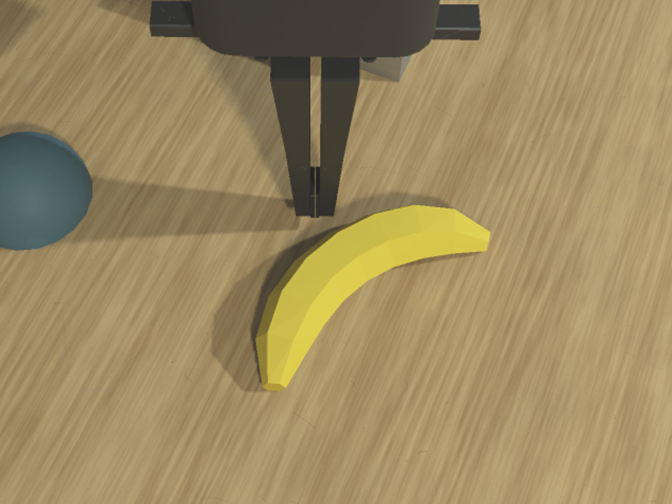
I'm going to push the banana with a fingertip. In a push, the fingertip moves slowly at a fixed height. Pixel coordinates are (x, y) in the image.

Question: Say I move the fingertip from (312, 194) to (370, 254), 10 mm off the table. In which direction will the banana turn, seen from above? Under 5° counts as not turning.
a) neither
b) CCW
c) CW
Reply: c
